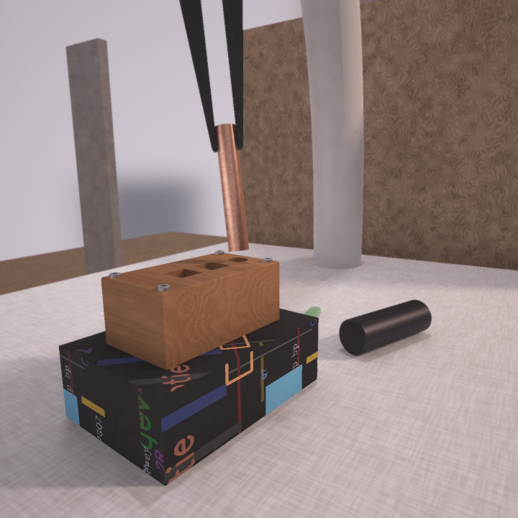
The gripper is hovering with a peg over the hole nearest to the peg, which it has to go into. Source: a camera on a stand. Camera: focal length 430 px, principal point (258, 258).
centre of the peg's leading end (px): (238, 250)
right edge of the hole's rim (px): (248, 259)
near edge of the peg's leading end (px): (238, 251)

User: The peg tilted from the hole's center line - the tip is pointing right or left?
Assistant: right
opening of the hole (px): (237, 259)
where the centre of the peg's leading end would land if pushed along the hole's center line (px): (239, 261)

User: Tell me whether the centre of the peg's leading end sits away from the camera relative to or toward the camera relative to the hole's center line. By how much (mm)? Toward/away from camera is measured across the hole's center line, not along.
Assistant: Hard to tell from this view: somewhere between 13.0 mm toward and 1.0 mm away. A closer look or another angle would help.

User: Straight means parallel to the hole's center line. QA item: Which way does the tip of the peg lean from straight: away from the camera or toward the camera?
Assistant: The tip leans 7° toward the camera.

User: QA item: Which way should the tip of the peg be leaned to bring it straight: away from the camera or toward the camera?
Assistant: The tip should be leaned 7° away from the camera.
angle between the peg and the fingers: 0°
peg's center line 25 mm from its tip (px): (234, 211)
